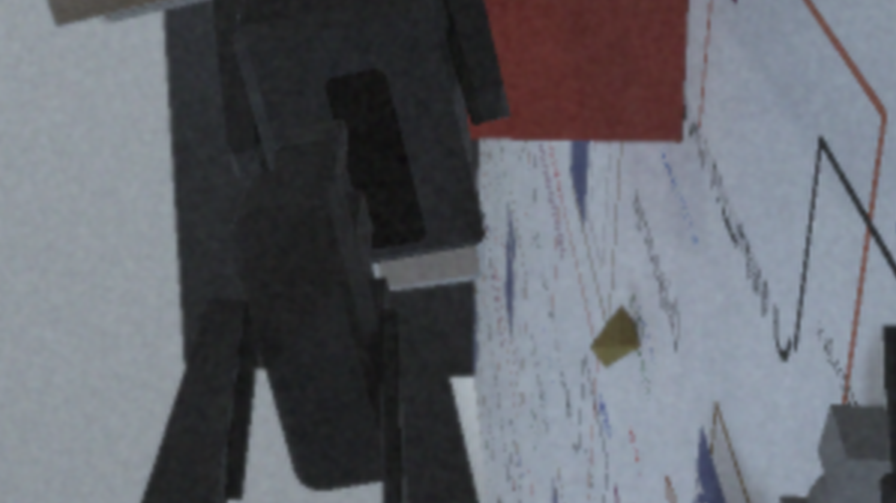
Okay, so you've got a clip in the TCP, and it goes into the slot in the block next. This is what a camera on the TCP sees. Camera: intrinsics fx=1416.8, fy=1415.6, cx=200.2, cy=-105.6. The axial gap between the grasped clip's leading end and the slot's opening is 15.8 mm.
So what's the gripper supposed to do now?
Tilt the clip's rear end 2.9° right and 10.0° away from the camera, pivoting on its leading end. Shift the clip 5 mm right and 1 mm away from the camera. Then slide it straight in.
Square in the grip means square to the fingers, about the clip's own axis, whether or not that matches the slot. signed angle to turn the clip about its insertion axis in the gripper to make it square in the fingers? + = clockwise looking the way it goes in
+17.2°
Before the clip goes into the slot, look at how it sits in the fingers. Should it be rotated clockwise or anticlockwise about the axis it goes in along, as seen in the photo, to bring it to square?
It should be rotated clockwise.
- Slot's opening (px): (376, 161)
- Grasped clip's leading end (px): (337, 213)
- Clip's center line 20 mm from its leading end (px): (326, 276)
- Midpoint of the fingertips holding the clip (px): (320, 319)
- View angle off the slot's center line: 28.6°
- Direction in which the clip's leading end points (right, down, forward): [0.16, -0.14, 0.98]
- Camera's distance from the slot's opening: 20.1 cm
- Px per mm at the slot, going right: 7.3
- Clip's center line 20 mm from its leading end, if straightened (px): (335, 304)
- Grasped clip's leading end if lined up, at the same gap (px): (377, 221)
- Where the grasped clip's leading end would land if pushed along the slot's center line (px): (339, 153)
